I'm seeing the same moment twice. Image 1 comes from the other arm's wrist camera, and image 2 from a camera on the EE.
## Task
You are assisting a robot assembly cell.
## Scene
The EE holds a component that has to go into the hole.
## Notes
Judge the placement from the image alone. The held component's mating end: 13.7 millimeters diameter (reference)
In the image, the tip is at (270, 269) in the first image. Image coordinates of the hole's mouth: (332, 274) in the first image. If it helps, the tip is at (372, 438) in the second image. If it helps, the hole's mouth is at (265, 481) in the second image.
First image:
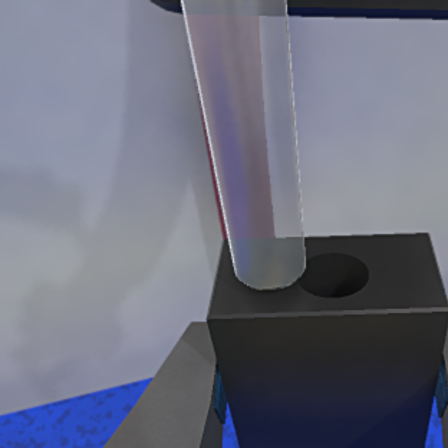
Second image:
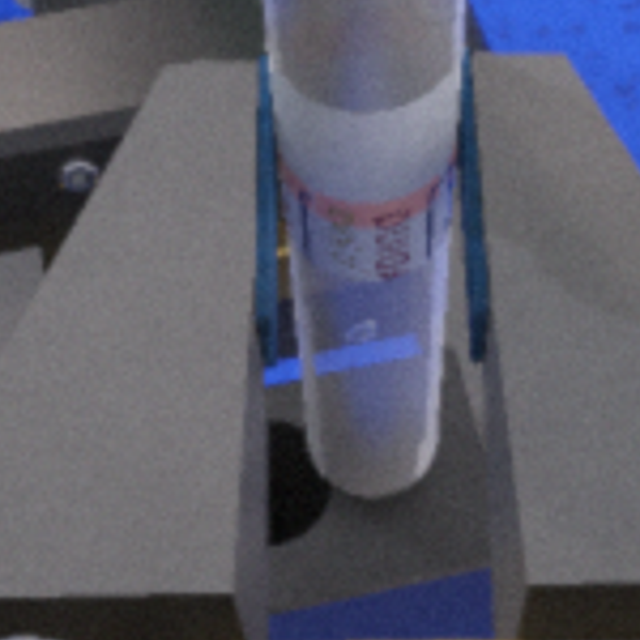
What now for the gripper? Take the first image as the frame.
Move the component 12.0 mm right. Then push it straight in.
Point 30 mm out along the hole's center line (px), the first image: (329, 122)
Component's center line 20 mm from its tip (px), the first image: (257, 173)
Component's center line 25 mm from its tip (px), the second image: (370, 330)
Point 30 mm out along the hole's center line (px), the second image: (243, 359)
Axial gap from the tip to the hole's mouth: 2.6 mm
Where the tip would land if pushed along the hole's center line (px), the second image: (372, 448)
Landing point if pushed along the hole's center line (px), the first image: (272, 280)
